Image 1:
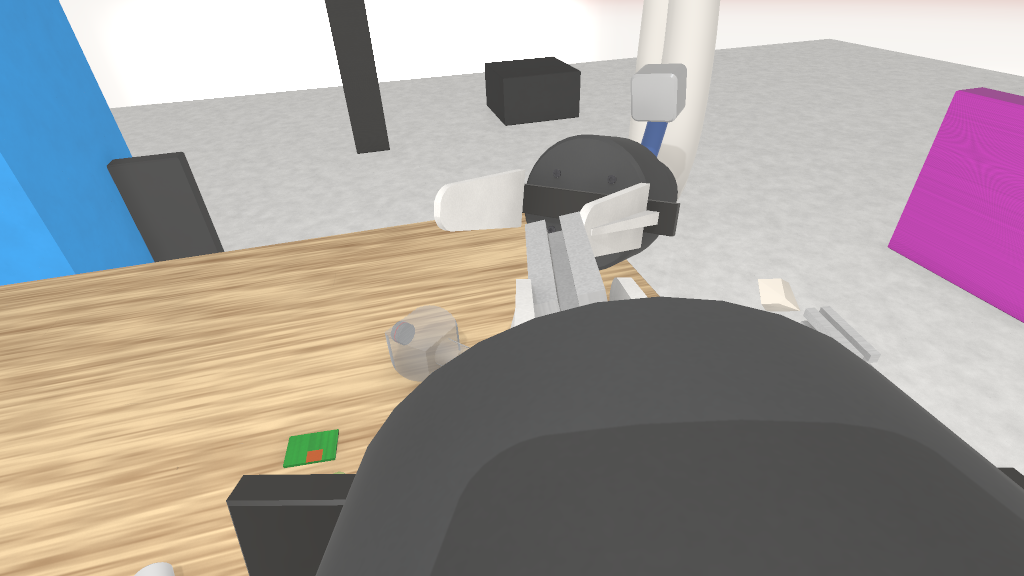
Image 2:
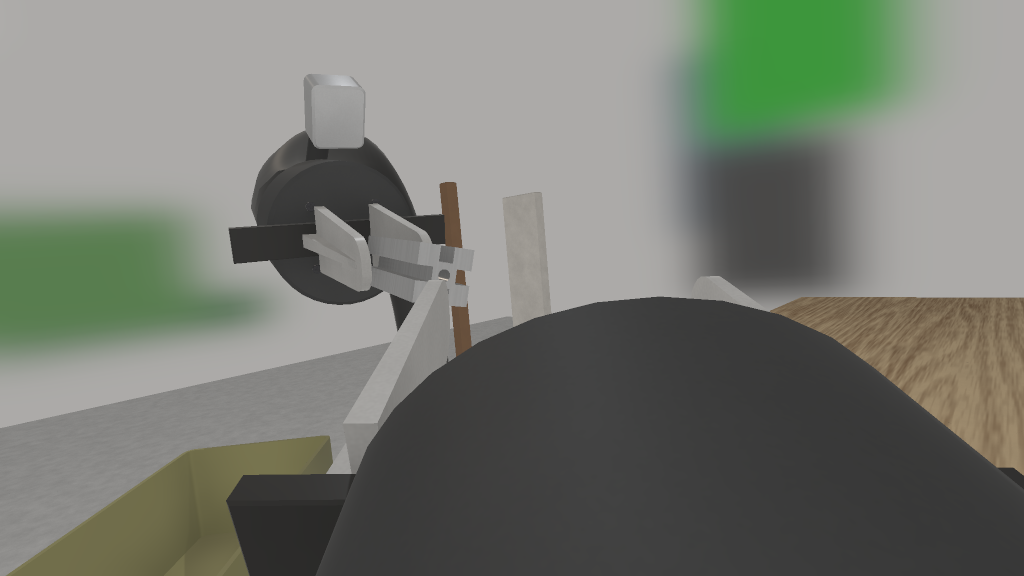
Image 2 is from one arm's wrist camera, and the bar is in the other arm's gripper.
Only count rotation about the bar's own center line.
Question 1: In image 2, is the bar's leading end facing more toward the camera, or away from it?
Toward
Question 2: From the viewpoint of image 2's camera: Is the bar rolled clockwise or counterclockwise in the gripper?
Clockwise
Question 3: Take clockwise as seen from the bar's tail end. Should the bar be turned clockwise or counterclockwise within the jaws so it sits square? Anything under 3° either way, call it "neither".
Clockwise
